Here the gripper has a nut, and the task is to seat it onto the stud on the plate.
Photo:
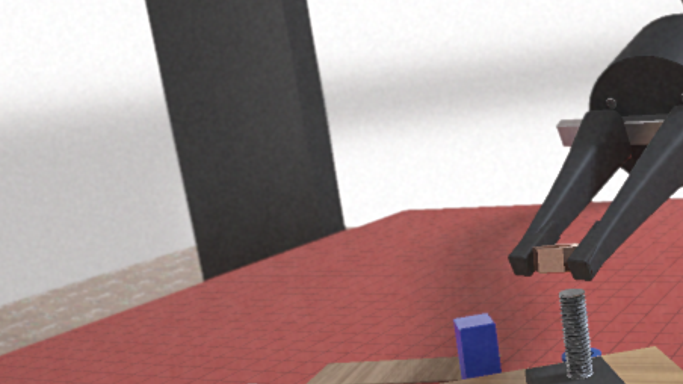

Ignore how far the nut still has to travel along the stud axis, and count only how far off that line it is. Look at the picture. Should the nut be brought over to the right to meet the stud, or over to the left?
right

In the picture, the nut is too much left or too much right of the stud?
Too much left

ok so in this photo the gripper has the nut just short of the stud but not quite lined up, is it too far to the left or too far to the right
too far to the left

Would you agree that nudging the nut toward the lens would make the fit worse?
Yes

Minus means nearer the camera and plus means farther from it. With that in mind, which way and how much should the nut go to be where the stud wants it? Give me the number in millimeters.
+7.2 mm

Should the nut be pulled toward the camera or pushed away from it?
pushed

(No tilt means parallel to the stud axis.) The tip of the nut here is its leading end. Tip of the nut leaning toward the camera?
Yes

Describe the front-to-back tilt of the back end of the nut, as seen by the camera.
Leaning away from the camera

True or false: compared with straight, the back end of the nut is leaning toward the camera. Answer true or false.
false
